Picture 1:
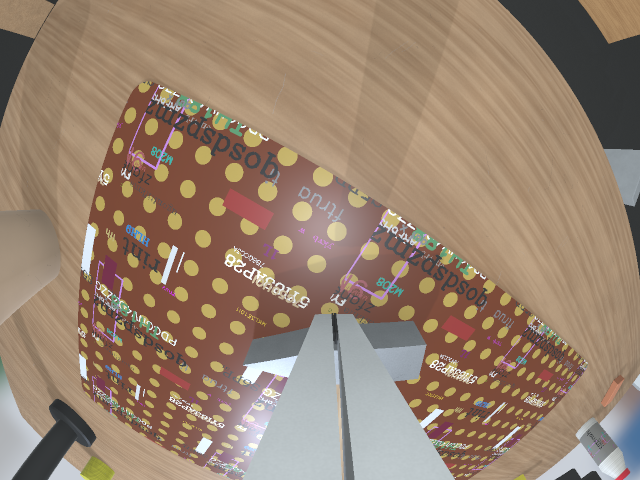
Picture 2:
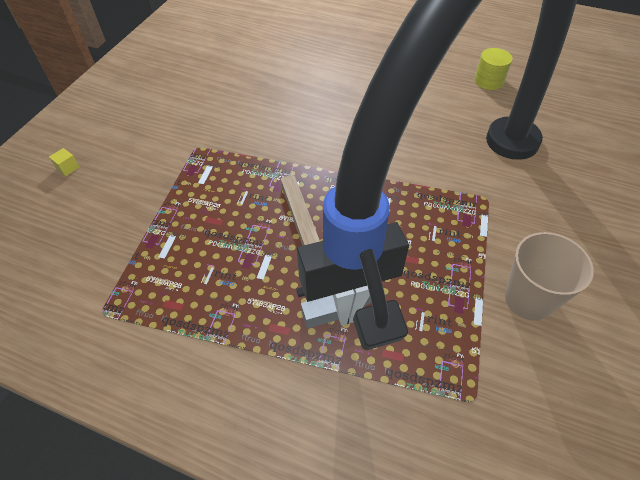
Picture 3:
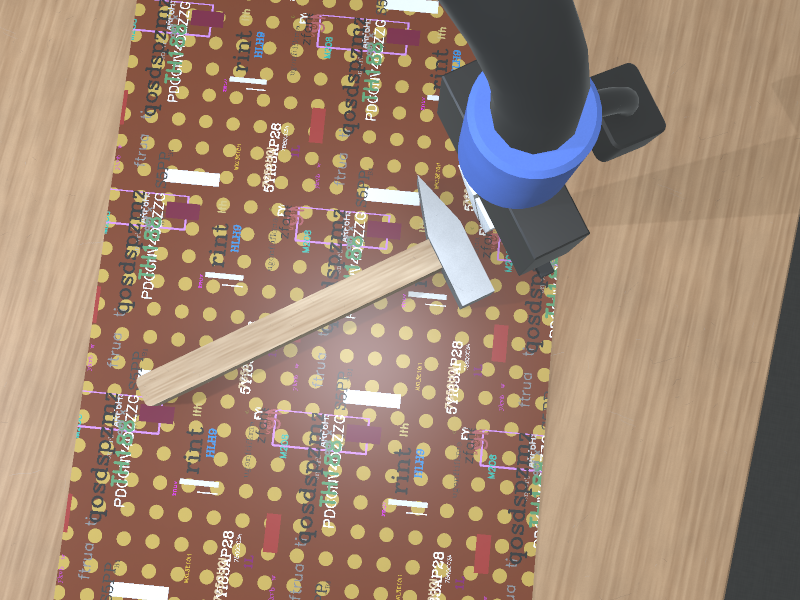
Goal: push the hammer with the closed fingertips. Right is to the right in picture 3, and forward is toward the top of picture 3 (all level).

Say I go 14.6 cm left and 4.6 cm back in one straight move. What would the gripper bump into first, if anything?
The hammer
